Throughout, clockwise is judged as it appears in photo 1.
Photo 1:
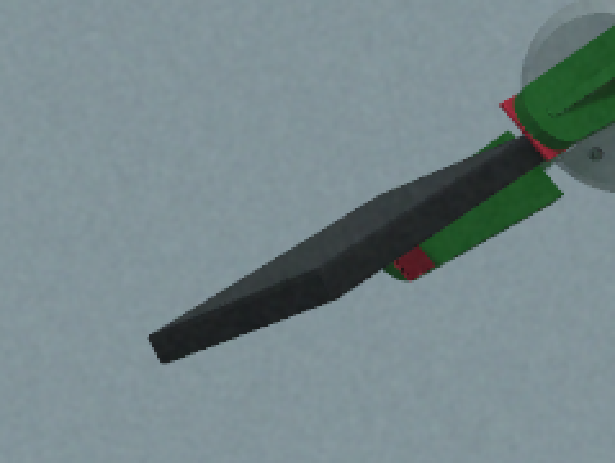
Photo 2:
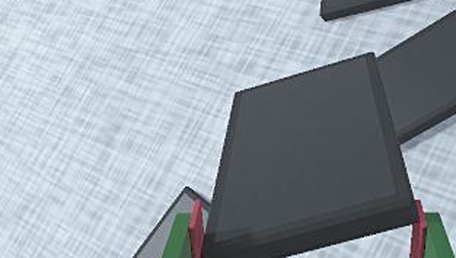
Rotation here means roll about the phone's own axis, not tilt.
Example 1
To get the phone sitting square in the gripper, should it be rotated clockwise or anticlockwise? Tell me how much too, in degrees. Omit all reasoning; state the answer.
17° anticlockwise
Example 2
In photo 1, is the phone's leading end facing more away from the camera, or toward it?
Toward
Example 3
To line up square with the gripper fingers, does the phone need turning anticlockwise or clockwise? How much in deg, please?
17° anticlockwise
